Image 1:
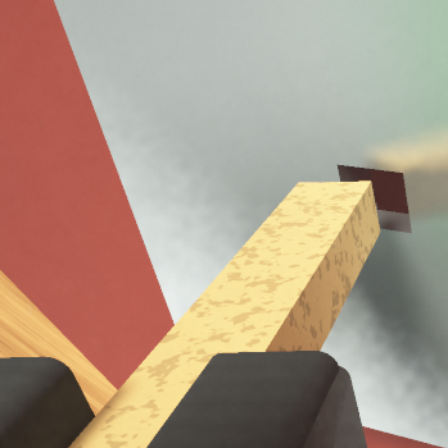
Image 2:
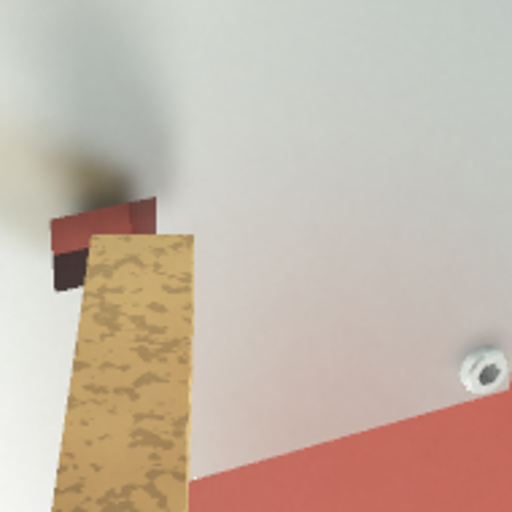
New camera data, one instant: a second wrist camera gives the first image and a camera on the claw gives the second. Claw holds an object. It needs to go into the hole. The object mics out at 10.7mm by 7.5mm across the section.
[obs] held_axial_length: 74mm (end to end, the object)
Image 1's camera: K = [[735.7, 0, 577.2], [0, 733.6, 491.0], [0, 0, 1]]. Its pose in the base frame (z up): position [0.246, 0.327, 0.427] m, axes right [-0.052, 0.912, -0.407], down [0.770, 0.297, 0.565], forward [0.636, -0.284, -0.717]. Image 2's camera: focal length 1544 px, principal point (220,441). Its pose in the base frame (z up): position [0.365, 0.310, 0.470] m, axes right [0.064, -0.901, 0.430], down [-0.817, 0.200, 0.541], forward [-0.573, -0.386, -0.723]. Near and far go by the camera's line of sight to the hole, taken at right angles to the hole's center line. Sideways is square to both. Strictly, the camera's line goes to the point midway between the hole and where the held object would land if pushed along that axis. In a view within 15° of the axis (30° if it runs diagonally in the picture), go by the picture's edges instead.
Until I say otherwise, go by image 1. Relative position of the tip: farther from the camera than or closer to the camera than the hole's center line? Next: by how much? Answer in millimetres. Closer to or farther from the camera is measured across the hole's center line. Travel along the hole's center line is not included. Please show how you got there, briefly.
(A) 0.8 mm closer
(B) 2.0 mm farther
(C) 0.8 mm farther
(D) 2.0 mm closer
Image 1: tip at (340,207), hole at (374,199)
Image 2: tip at (143,264), hole at (105,245)
Let g be the gap along the axis, d the offset away from image 1's camera, and s the offset downward in image 1
s ≈ -0.9 mm
In image 1 it looks 5.1 mm out along the axis: 0.66 g + 0.75 d = 5.1
In image 2 it looks 1.8 mm across the axis (right is positive): 0.99 d + 0.15 s = 1.8
Solving: g = 5.5 mm, d = 2.0 mm
Final answer: B
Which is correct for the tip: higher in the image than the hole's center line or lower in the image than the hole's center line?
Higher
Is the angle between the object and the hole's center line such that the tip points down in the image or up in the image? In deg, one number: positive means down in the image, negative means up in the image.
-11
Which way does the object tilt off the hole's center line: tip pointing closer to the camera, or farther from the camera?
Farther
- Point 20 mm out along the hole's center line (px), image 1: (285,240)
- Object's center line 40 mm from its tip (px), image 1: (258,330)
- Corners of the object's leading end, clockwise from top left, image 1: (298,182), (371,180), (380,231), (311,232)
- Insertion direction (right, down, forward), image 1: [0.41, -0.57, 0.72]
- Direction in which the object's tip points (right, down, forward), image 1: [-0.02, -0.63, 0.77]
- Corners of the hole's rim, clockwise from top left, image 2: (49,219), (156,196), (157,269), (54,293)
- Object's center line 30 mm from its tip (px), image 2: (130,425)
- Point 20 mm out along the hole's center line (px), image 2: (181,335)
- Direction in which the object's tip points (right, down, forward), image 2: [0.00, -0.58, 0.82]
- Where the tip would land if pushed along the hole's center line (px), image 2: (123,241)
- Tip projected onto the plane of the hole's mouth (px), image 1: (363,197)
